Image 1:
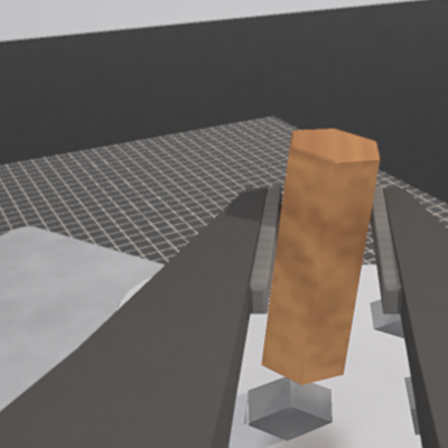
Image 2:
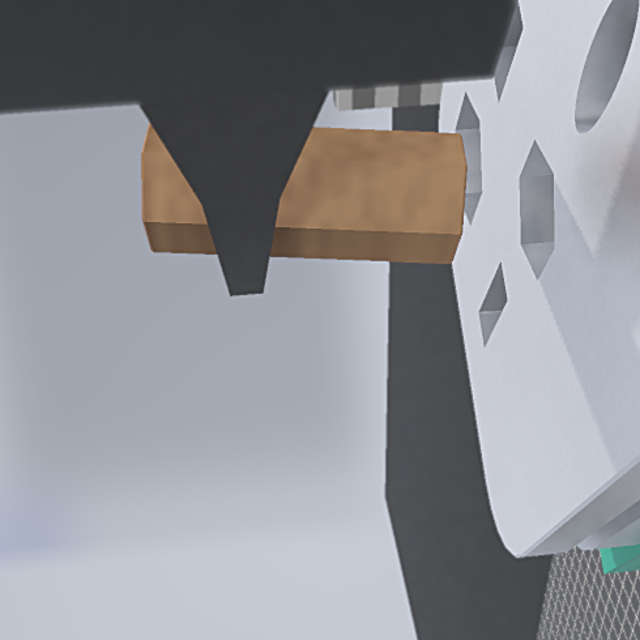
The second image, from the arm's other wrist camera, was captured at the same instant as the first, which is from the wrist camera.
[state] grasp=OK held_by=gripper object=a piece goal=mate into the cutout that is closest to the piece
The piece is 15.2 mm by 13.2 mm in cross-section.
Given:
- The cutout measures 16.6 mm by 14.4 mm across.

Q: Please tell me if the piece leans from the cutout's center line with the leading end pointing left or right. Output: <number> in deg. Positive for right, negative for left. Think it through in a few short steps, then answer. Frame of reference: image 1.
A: Leading end at (302, 357)
30 mm back along its center line: (328, 187)
If it were straight, that would be at (301, 186)
The difference has a component of 26.9 px right
At about 6.6 px/mm, that's 26.9 / 6.6 = 4.1 mm
Its rear end leans asin(4.1 / 30) = 8° that way, so its leading end points left
So: -8

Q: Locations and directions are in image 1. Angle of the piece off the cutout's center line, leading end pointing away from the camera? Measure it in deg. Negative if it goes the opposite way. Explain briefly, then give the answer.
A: Leading end at (302, 357)
30 mm back along its center line: (328, 187)
If it were straight, that would be at (301, 186)
The difference has a component of 0.0 px towards the camera
At about 2.53 px/mm, that's 0.0 / 2.53 = 0.0 mm
Its rear end leans asin(0.0 / 30) = 0° that way
So: 0

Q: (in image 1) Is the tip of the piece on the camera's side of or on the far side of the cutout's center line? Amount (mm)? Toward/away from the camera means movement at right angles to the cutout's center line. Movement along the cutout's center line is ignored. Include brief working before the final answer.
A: Image 1: leading end at (302, 357), cutout at (288, 405)
Image 2: leading end at (457, 199), cutout at (536, 211)
Let g be the gap along the axis, d the offset away from image 1's camera, and s the offset to the right in image 1
s ≈ 2.4 mm
In image 1 it looks 7.3 mm out along the axis: 0.78 g + 0.62 d - 0.01 s = 7.3
In image 2 it looks 9.3 mm out along the axis: 0.96 g + 0.24 d + 0.14 s = 9.3
Solving: g = 9.3 mm, d = 0.1 mm
So: 0.1 mm to the far side

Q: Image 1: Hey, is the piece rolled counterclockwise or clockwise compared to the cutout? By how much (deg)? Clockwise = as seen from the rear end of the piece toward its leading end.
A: 1° clockwise
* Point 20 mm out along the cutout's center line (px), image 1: (287, 299)
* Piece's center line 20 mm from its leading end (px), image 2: (292, 193)
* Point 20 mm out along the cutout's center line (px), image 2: (372, 224)
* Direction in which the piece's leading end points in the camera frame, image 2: [1.00, 0.03, 0.04]
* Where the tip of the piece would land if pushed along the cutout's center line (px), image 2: (532, 193)
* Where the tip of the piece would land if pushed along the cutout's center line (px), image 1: (303, 405)

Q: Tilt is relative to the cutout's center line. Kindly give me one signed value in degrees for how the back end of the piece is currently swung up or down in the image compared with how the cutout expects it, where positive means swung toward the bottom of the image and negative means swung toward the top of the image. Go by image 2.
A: -7°

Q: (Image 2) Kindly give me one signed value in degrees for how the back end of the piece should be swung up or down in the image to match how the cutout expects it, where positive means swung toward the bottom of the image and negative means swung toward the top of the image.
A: +7°
